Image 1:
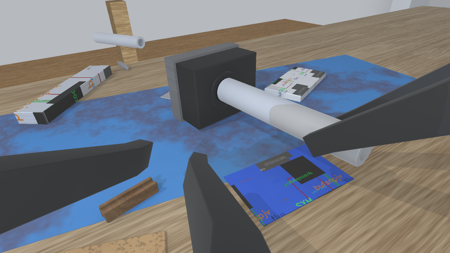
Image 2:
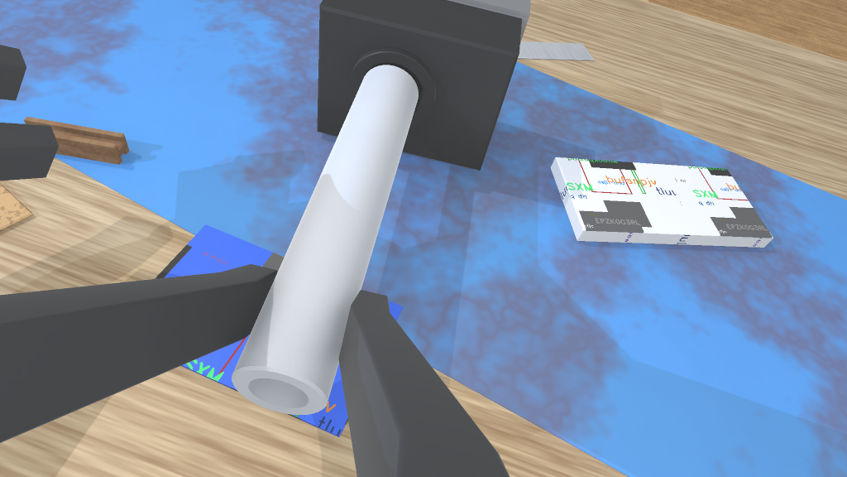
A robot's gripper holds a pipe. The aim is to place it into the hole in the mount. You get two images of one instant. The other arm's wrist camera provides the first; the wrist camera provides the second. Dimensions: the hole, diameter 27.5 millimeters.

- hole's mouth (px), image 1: (226,90)
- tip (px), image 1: (226,89)
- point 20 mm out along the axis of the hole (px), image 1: (239,96)
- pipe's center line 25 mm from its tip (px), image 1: (244,97)
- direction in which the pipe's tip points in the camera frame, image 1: [-0.64, -0.37, 0.67]
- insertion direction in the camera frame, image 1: [-0.64, -0.38, 0.66]
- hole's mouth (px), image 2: (391,92)
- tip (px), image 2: (390,91)
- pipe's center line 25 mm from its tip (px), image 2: (377,125)
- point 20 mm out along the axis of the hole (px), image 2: (382,119)
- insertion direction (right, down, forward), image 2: [0.16, -0.73, 0.66]
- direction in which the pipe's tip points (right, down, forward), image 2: [0.16, -0.73, 0.67]
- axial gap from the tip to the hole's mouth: 1.6 mm
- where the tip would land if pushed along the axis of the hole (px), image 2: (390,89)
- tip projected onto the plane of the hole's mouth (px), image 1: (225,89)
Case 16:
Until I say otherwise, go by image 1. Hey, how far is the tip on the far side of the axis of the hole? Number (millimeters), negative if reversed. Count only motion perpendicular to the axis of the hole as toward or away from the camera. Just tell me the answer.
-1.1
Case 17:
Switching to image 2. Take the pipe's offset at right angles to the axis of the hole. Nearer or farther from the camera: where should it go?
farther
